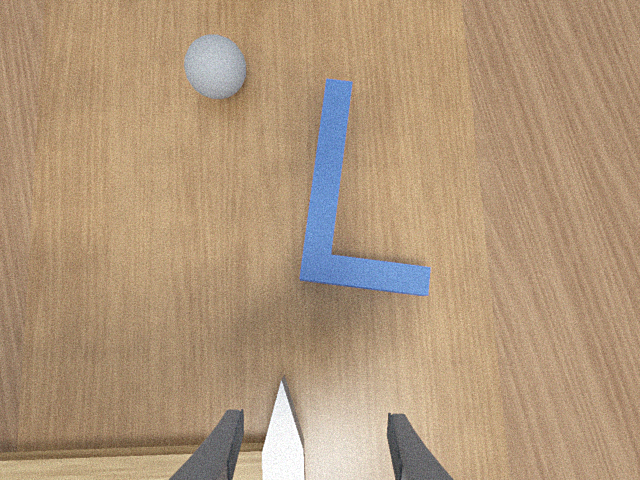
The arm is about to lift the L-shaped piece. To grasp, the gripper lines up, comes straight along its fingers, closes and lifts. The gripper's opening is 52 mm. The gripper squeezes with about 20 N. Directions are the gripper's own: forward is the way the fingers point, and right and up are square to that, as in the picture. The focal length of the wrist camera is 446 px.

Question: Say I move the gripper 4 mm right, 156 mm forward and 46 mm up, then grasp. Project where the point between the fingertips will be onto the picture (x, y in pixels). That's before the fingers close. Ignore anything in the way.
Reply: (326, 208)

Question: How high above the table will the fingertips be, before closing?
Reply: 10 mm

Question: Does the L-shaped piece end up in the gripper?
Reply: Yes

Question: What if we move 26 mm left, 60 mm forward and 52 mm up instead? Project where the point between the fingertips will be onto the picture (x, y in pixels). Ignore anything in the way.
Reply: (264, 237)

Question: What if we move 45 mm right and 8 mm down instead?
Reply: (438, 444)
